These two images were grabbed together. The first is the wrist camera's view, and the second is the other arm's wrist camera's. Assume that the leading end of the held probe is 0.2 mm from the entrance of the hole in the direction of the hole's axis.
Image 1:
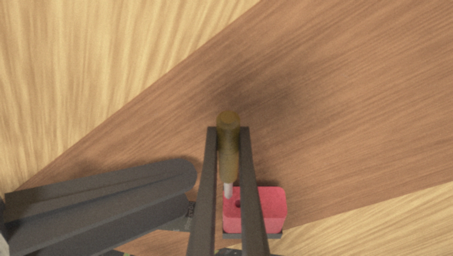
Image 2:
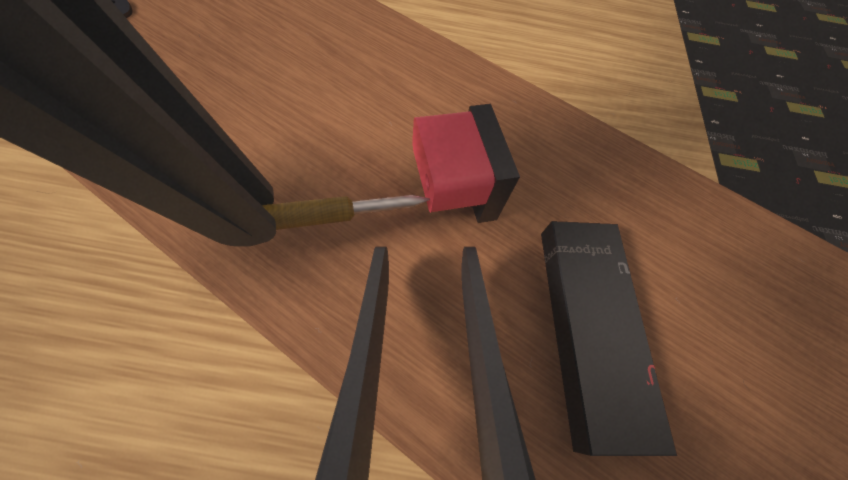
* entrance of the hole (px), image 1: [239, 203]
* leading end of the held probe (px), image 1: [228, 198]
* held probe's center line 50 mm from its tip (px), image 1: [228, 165]
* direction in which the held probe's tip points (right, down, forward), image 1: [0.00, 0.58, 0.82]
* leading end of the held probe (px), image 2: [429, 199]
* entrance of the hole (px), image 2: [427, 182]
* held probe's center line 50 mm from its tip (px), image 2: [318, 211]
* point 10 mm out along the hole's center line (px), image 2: [406, 185]
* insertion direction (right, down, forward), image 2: [0.97, -0.16, 0.16]
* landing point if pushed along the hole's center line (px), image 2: [430, 199]
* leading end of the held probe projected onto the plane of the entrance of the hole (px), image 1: [228, 199]
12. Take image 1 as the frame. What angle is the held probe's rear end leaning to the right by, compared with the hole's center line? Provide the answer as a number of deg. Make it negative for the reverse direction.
0
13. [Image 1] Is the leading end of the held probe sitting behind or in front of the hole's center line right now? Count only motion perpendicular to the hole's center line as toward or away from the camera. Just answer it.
behind
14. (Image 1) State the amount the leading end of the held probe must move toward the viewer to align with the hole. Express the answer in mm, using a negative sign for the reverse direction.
2.6
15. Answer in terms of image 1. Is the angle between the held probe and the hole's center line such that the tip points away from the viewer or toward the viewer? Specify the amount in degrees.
away, 4°
